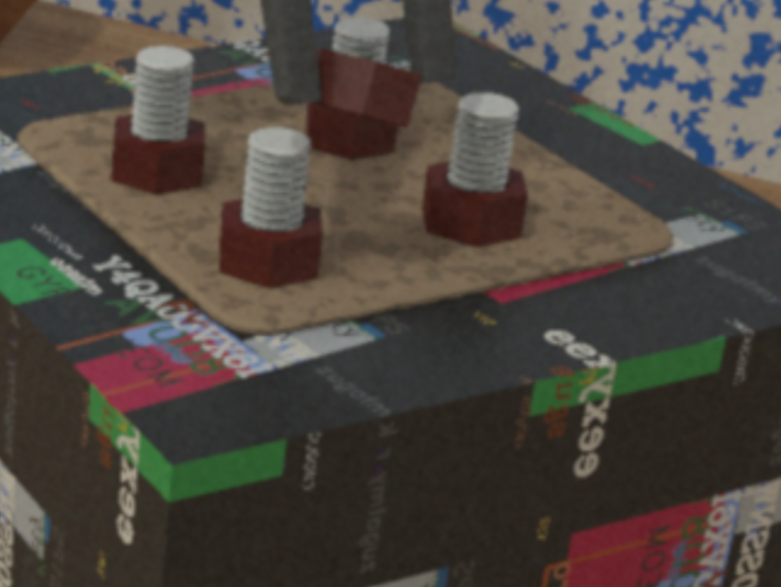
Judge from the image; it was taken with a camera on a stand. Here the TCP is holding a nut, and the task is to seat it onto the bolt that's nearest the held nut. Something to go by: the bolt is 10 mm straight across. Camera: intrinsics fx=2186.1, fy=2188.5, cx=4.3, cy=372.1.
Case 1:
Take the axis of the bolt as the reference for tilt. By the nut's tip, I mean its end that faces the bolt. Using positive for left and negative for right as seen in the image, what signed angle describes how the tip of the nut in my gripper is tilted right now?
9°
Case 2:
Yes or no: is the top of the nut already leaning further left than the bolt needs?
no
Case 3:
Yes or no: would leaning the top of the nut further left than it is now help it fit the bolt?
yes
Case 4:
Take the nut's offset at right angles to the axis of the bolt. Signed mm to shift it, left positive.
11.1 mm
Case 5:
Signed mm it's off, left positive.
-11.1 mm
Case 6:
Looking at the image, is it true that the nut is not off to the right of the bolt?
No
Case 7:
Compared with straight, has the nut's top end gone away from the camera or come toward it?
Away
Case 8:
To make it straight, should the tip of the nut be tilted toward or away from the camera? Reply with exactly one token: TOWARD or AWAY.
AWAY
